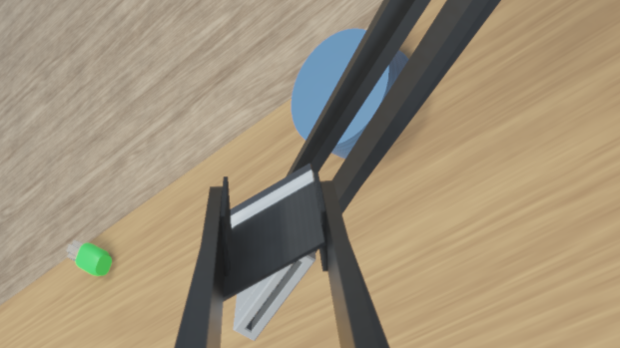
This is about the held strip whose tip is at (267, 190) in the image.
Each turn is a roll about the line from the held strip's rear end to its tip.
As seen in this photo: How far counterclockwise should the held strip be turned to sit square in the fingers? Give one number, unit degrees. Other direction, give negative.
-29

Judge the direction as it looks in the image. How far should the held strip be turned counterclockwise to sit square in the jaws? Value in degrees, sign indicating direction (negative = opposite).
-29

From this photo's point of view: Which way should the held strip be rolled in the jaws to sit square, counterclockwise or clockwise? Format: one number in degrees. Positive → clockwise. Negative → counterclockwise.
29

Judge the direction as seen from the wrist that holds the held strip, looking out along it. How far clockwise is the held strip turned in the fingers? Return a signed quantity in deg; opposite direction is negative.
-29
